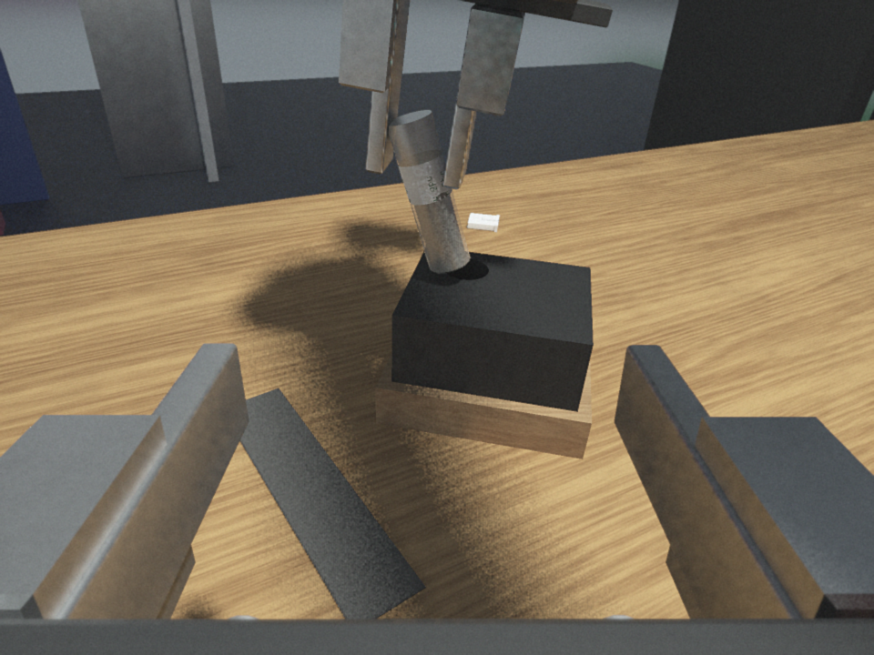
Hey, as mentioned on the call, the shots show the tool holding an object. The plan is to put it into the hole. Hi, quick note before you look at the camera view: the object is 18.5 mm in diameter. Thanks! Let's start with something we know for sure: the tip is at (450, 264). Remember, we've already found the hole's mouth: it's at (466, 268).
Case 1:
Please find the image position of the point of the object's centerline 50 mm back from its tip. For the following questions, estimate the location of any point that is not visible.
(419, 154)
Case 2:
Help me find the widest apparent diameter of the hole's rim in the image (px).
46 px
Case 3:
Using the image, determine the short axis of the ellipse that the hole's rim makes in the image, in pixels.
21 px
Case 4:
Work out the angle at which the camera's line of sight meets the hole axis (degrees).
62°
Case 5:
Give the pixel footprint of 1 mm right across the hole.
2.2
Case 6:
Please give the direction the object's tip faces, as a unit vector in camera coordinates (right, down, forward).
[0.26, 0.83, 0.49]
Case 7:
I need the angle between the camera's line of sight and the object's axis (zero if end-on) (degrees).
66°
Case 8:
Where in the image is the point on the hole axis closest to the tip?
(467, 255)
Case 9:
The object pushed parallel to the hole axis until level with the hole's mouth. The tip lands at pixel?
(449, 278)
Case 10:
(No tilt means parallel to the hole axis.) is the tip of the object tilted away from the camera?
no
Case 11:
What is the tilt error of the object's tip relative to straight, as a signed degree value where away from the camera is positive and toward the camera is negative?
-2°
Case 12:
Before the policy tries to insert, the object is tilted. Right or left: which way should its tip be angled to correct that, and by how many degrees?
Left, 18 degrees
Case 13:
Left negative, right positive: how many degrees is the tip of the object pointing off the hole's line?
18°
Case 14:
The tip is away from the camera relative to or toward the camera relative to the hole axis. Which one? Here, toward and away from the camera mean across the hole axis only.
toward
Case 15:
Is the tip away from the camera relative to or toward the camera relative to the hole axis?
toward
